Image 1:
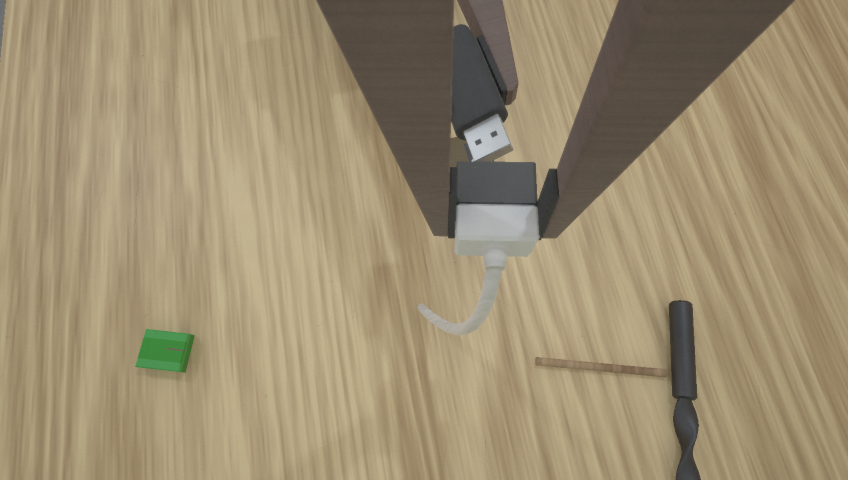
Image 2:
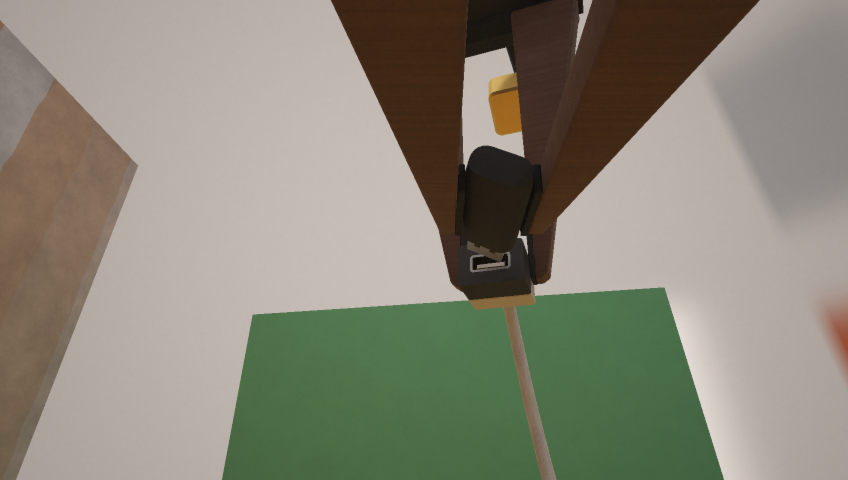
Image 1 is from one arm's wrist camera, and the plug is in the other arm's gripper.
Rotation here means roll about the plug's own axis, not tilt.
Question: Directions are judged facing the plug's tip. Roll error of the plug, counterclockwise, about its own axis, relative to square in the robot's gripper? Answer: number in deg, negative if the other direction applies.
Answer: 24

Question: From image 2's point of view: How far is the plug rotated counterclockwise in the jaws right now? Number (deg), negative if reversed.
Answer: -24

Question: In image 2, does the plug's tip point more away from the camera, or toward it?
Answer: away
